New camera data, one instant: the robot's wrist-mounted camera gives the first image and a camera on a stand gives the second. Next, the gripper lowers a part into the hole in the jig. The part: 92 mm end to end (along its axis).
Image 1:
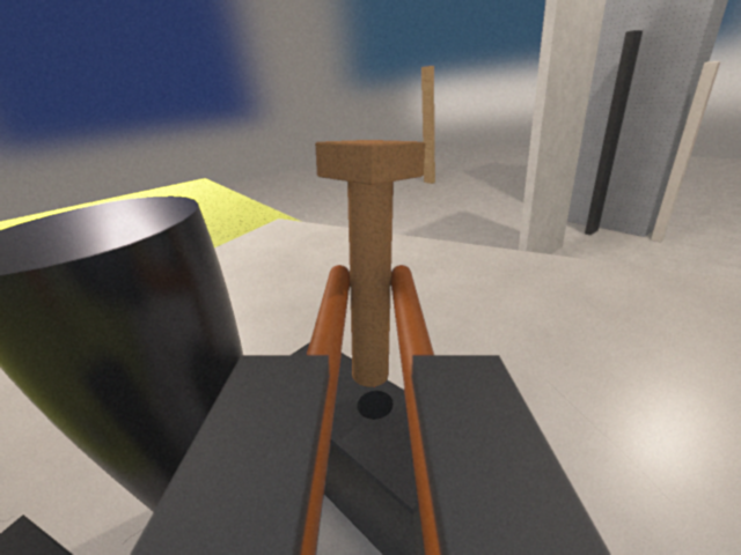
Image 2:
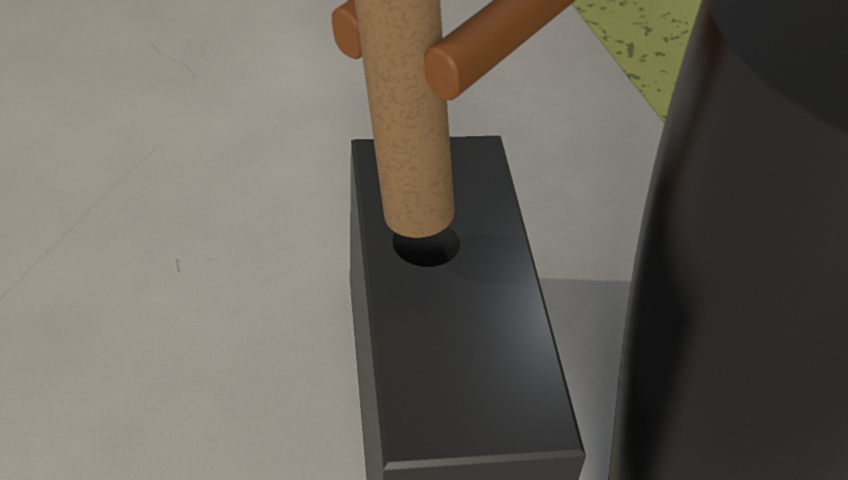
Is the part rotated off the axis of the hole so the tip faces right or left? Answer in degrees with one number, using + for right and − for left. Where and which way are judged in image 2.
7.4
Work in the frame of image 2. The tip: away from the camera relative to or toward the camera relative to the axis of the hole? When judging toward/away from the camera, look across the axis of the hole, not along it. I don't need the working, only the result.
Toward
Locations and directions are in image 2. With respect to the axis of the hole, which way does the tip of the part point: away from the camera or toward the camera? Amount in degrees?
0.7° away
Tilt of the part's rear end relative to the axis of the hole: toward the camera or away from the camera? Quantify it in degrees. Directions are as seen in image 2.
0.7° toward
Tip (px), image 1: (370, 375)
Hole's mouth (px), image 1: (375, 404)
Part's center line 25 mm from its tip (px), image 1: (370, 324)
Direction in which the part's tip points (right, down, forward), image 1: [0.00, 0.92, 0.40]
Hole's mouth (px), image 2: (426, 242)
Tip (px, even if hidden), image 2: (419, 215)
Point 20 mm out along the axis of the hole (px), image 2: (431, 176)
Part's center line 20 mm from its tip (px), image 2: (412, 144)
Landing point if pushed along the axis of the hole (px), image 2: (416, 254)
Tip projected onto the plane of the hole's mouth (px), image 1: (373, 396)
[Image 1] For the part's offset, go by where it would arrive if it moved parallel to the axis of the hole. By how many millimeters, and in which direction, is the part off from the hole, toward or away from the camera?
4.4 mm away from the camera
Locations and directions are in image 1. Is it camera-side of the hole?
No.
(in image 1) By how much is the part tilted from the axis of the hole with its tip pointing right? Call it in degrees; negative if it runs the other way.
-6.0
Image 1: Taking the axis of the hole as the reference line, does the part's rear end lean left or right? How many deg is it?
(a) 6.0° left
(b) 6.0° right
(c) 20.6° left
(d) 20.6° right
b
